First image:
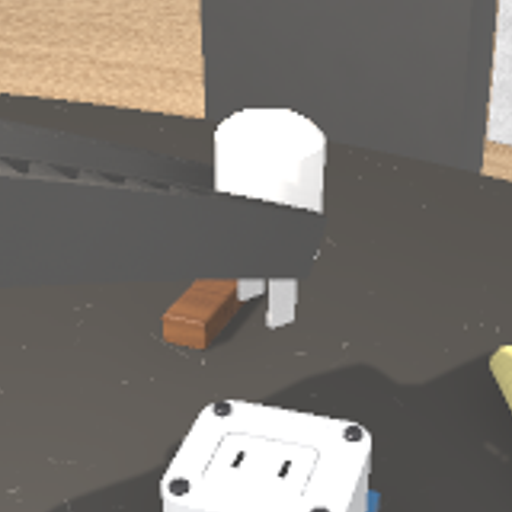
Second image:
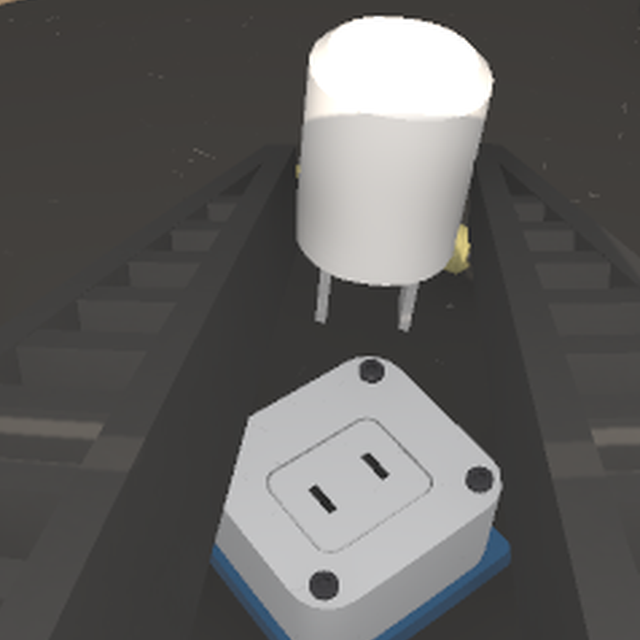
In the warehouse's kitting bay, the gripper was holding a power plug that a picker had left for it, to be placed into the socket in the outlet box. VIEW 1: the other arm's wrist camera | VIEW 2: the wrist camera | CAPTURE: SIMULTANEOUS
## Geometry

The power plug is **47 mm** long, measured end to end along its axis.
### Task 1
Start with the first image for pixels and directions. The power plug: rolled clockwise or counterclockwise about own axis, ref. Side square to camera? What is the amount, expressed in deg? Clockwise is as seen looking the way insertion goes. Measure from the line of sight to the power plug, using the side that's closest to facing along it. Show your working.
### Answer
Across its leading end, its midline runs from [254, 314] to [277, 306]
Square to the camera, that would run from [252, 309] to [279, 310]
So it's rolled about 34° counterclockwise
Answer: counterclockwise, 34 degrees
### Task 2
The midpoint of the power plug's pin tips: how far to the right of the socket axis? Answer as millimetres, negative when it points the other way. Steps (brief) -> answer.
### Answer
Leading end at [265, 310], socket at [261, 464]
Gap along the axis ≈ 47.8 mm
Pushed straight in, it lands at [267, 465]
Its miss has a component of 6.2 px right
Scale that way ≈ 3.83 px/mm
Offset = 6.2 / 3.83 = 1.6 mm
Answer: 1.6
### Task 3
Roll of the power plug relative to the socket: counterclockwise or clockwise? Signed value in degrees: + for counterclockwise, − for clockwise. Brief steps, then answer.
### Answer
Across its leading end, its midline runs from [254, 314] to [277, 306]
Matched to the socket, that would run from [261, 317] to [269, 302]
So it's rolled about 40° clockwise
Answer: -40
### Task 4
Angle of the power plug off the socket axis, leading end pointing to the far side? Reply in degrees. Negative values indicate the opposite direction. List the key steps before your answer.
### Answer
If it were straight, the power plug would be seen about 58° from end-on
It's seen about 54° from end-on
Its back end leans 58 - 54 = 4° to the near side, so its leading end points to the far side
Answer: 4
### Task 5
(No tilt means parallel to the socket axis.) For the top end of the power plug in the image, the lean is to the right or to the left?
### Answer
right
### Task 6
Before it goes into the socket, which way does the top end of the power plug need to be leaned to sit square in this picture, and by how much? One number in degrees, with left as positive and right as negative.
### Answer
2°
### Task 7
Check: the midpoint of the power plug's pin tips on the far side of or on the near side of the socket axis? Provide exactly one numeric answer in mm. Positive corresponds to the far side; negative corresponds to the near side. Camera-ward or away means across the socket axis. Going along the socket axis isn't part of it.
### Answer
-0.5
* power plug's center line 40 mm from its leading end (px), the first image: [270, 157]
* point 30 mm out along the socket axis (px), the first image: [259, 370]
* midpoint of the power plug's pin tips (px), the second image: [362, 312]
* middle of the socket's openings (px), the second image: [349, 482]
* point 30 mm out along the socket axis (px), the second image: [351, 387]
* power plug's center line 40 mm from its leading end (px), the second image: [396, 101]
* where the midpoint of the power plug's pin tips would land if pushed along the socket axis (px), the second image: [356, 478]
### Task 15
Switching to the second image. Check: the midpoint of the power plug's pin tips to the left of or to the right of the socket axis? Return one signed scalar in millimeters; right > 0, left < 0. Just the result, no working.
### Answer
1.3
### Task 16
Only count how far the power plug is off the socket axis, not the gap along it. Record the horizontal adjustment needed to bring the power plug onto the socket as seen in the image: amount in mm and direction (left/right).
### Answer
1.3 mm left
